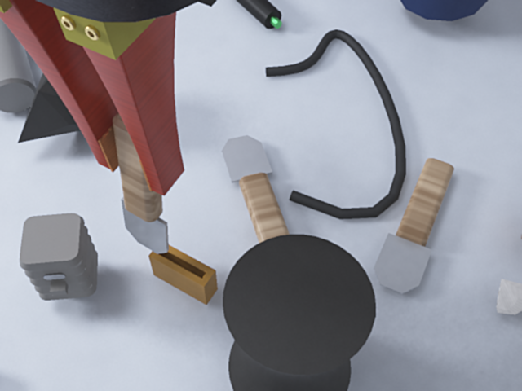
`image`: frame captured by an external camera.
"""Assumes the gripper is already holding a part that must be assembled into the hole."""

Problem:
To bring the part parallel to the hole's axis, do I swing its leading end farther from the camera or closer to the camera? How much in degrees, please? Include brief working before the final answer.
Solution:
If it were straight, the part would be seen about 31° from end-on
It's seen about 32° from end-on
Its tail end leans 32 - 31 = 1° farther from the camera, so its leading end points closer to the camera
So: 1° farther
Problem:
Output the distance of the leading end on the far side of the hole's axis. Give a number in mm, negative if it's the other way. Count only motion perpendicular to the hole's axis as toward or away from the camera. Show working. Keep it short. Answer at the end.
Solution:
Leading end at [147, 247], hole at [181, 262]
Gap along the axis ≈ 10.0 mm
Pushed straight in, it lands at [150, 257]
Its miss has a component of 12.8 px farther from the camera
Scale that way ≈ 1.73 px/mm
Offset = 12.8 / 1.73 = 7.4 mm
So: 7.4
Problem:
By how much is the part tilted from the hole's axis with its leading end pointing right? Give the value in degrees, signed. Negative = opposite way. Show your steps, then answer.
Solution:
Leading end at [147, 247]
50 mm back along its center line: [141, 185]
If it were straight, that would be at [131, 188]
The difference has a component of 10.1 px right
At about 2.39 px/mm, that's 10.1 / 2.39 = 4.2 mm
Its tail end leans asin(4.2 / 50) = 5° that way, so its leading end points left
So: -5
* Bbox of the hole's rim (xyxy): [157, 248, 206, 277]
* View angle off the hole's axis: 29°
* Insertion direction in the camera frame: [-0.01, 0.57, 0.82]
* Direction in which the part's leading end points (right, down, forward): [-0.09, 0.59, 0.80]
